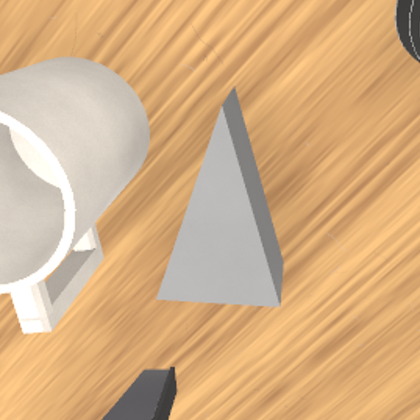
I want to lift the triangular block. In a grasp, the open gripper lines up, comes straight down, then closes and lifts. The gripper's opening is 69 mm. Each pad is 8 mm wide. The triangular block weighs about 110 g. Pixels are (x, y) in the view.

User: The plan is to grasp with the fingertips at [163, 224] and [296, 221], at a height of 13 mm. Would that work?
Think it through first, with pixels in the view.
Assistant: Way in: clear.
The fingers overlap it by 29 mm from their tips.
Width at the pads: 43 mm
Once gripped, the pads press on it about 15° from head-on.
Weight: about 110 g
Center of mass: [225, 222], 4 mm horizontally from the middle of where it's gripped
The pads can hold that.
Answer: Yes.
